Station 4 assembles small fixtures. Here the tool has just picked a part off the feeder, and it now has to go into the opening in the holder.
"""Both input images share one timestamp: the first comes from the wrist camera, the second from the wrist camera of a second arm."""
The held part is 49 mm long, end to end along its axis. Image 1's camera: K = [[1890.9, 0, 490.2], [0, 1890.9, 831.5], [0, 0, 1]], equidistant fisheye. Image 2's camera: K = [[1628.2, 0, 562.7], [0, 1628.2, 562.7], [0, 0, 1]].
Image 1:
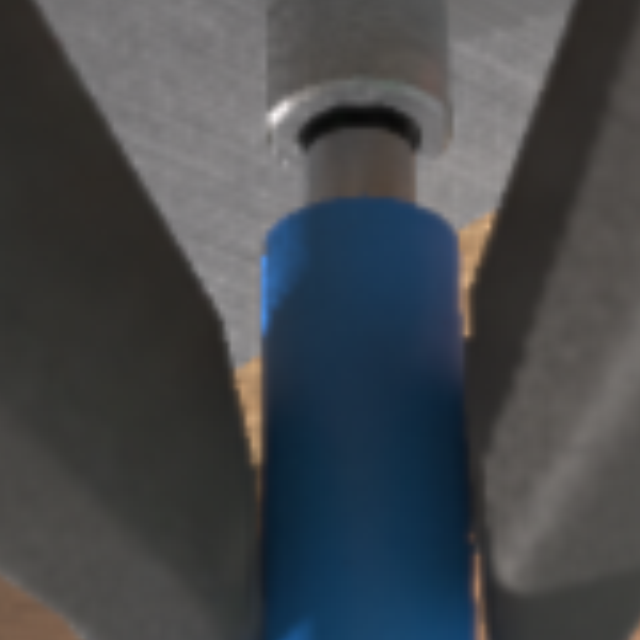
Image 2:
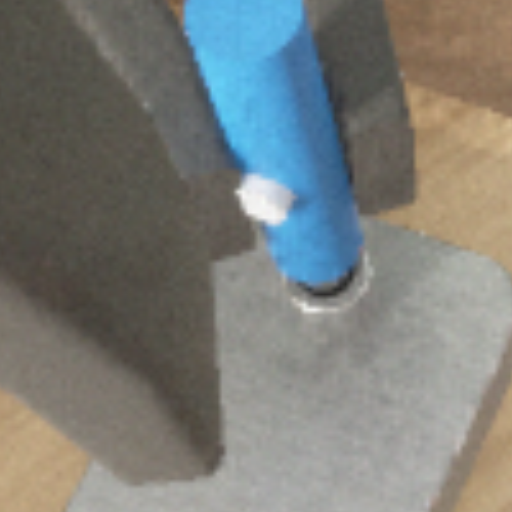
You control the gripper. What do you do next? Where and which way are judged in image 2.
It's lined up and straight, so slide it straight in.
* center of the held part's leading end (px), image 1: (359, 157)
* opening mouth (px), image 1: (359, 138)
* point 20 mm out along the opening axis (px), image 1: (365, 448)
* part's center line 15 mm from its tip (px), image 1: (364, 386)
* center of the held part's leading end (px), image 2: (324, 267)
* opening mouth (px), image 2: (325, 271)
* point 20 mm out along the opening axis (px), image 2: (298, 183)
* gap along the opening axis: 1.2 mm
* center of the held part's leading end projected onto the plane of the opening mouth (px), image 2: (325, 272)
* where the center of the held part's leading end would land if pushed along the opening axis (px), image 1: (359, 140)
